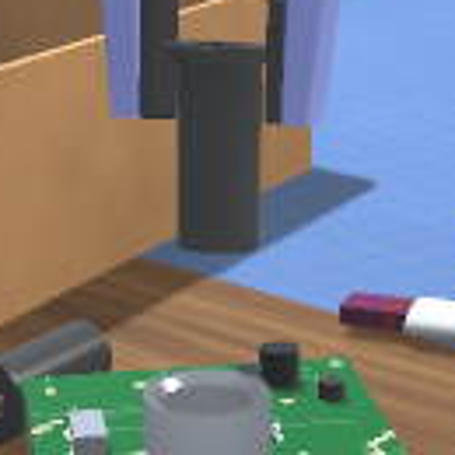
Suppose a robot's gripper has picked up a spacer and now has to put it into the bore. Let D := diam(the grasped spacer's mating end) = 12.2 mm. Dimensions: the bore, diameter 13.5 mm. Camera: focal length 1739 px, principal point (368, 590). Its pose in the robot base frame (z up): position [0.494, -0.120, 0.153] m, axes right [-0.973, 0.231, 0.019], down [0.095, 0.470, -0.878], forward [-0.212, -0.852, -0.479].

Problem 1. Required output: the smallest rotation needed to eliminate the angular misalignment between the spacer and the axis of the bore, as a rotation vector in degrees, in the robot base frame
[-7, 3, 0]

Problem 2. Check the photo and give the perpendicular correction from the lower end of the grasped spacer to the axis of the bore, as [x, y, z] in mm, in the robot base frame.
[3.9, 11.1, 0.0]

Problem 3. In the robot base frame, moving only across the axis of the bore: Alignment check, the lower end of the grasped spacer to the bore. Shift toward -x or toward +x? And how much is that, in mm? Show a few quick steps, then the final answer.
Move to the right ≈ -2.3 mm, along [-0.99, 0.15, 0.00]
Move further from the camera ≈ -11.6 mm, along [-0.15, -0.99, 0.00]
x: -2.3 × -0.99 + -11.6 × -0.15 = 4.0 mm
Final answer: +x, 4.0 mm

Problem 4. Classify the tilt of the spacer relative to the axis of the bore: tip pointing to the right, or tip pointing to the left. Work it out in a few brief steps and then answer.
Tip at (218, 246)
20 mm back along its center line: (219, 107)
If it were straight, that would be at (215, 110)
The difference has a component of 4.4 px to the right
At about 7.0 px/mm, that's 4.4 / 7.0 = 0.6 mm
Its top leans asin(0.6 / 20) = 2° that way, so its tip points to the left
Final answer: Left

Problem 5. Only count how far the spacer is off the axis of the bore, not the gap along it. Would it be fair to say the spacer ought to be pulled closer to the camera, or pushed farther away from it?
pulled

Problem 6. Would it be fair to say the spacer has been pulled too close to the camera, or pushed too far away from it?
pushed
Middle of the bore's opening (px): (206, 392)
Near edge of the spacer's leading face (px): (219, 254)
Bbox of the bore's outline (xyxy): [160, 375, 252, 410]
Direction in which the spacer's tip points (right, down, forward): [-0.04, 0.93, 0.36]
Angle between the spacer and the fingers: 5 degrees
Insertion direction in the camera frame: [-0.02, 0.88, 0.48]

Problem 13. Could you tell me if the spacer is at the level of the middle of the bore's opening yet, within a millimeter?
No
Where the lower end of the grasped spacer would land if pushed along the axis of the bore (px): (221, 363)
